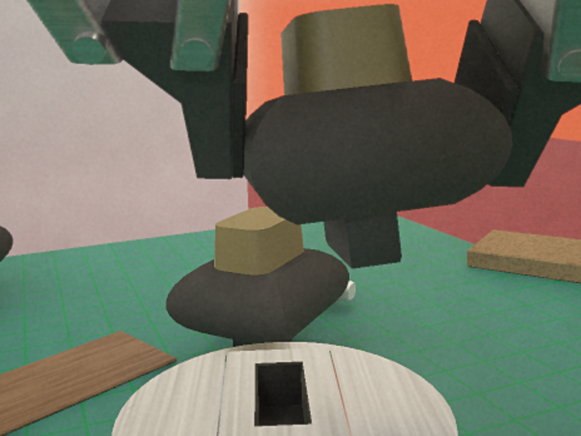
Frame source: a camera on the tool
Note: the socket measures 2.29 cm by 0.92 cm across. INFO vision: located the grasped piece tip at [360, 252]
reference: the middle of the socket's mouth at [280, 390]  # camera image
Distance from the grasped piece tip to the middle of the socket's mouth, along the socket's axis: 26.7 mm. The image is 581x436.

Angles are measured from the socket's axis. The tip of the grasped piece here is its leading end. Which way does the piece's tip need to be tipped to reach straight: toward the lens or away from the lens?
Away from the lens, by 4°.
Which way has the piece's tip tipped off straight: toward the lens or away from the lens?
Toward the lens, by 4°.
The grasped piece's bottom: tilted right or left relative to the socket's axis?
Right
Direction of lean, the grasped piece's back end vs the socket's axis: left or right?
Left
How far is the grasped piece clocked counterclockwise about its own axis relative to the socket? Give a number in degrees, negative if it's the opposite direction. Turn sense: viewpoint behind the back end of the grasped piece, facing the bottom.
+5
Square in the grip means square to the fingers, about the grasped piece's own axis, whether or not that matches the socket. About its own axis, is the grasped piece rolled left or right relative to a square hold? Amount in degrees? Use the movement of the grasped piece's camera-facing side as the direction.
Right, 5°
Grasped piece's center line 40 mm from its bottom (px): [336, 37]
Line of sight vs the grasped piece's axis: 77°
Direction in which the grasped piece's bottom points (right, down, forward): [0.11, 0.99, 0.03]
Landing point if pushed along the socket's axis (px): [363, 389]
